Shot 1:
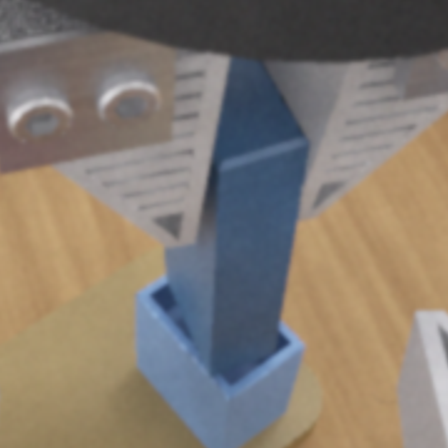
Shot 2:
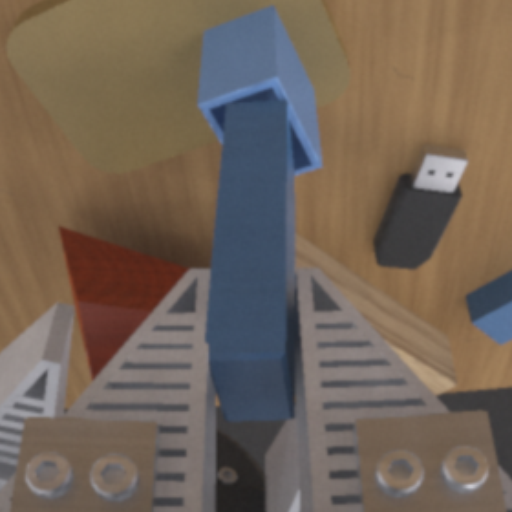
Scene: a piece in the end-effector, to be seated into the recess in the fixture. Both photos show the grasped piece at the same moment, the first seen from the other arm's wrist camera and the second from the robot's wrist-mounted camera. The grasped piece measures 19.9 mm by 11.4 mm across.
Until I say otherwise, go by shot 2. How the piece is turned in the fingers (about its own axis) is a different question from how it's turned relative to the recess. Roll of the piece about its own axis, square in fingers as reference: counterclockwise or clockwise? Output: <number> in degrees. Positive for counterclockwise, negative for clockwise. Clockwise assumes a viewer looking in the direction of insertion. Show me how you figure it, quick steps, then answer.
Across its leading end, its midline runs from (237, 140) to (287, 137)
Square in the fingers, that would run from (236, 138) to (287, 139)
So it's rolled about 6° counterclockwise
Answer: 6

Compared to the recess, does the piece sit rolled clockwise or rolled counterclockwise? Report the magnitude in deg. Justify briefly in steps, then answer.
Across its leading end, its midline runs from (237, 140) to (287, 137)
Matched to the recess, that would run from (239, 145) to (285, 131)
So it's rolled about 17° clockwise
Answer: Clockwise, 17°

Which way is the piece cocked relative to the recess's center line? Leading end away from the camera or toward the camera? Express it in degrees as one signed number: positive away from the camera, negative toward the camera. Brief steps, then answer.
Leading end at (262, 138)
50 mm back along its center line: (253, 357)
If it were straight, that would be at (267, 354)
The difference has a component of 3.0 px away from the camera
At about 3.56 px/mm, that's 3.0 / 3.56 = 0.8 mm
Its back end leans asin(0.8 / 50) = 1° that way, so its leading end points toward the camera
Answer: -1

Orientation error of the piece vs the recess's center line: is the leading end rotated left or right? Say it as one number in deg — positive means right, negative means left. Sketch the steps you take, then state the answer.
Leading end at (262, 138)
50 mm back along its center line: (253, 357)
If it were straight, that would be at (267, 354)
The difference has a component of 13.7 px left
At about 6.59 px/mm, that's 13.7 / 6.59 = 2.1 mm
Its back end leans asin(2.1 / 50) = 2° that way, so its leading end points right
Answer: 2

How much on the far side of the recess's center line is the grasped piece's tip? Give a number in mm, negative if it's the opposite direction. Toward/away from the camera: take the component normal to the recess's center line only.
-0.2
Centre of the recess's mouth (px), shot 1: (219, 318)
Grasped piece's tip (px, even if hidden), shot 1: (219, 316)
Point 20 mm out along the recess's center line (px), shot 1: (228, 252)
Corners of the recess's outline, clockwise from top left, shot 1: (148, 294), (209, 255), (292, 343), (230, 387)
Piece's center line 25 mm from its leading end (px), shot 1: (223, 234)
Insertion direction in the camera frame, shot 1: [-0.07, 0.53, 0.84]
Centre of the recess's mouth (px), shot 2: (262, 138)
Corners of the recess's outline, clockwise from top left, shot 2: (208, 109), (272, 86), (312, 165), (253, 183)
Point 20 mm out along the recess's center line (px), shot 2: (264, 210)
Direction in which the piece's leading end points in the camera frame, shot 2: [0.01, -0.75, 0.66]
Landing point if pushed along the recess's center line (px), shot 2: (262, 137)
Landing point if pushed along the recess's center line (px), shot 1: (218, 317)
